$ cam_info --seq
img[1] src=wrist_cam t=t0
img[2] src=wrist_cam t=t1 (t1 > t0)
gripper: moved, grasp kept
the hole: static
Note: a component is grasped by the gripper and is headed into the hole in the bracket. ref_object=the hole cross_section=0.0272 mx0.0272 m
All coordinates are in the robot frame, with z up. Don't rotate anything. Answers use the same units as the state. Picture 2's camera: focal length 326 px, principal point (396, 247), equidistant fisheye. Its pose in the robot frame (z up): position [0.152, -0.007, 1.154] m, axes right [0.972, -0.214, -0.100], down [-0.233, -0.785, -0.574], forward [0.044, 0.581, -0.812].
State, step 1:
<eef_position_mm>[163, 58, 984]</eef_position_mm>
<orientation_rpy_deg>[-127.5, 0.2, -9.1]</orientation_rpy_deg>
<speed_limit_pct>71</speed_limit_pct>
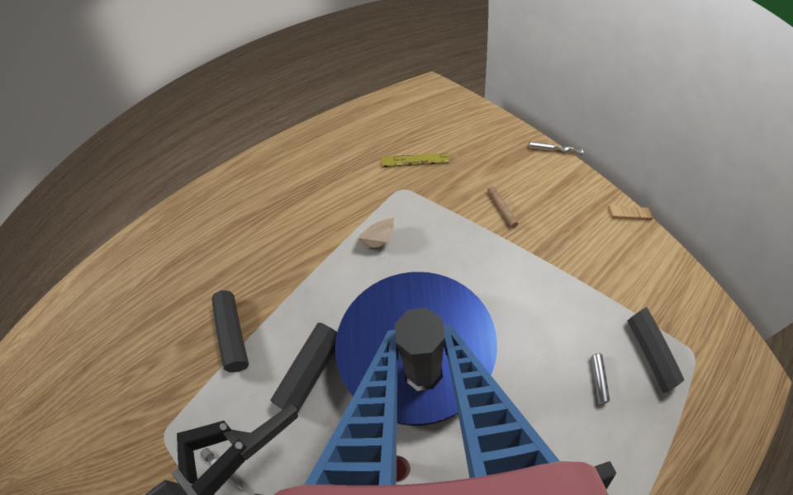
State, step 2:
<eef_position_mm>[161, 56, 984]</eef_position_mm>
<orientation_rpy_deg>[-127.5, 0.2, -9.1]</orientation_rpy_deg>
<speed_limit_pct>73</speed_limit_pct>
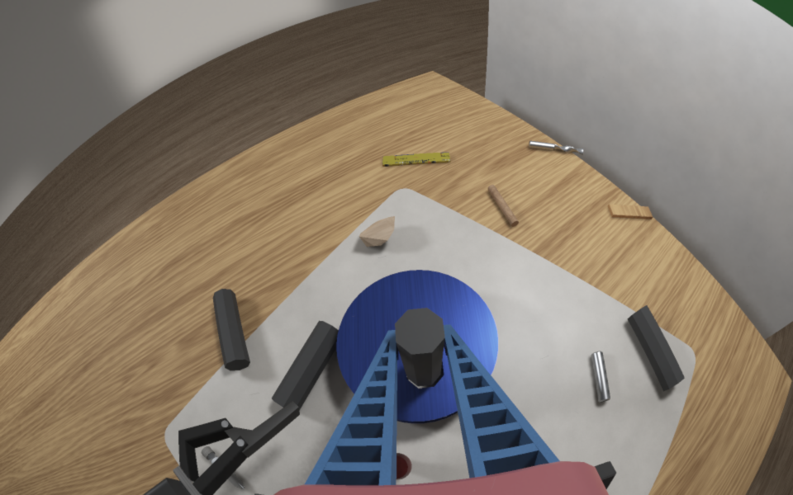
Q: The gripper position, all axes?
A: [161, 56, 984]
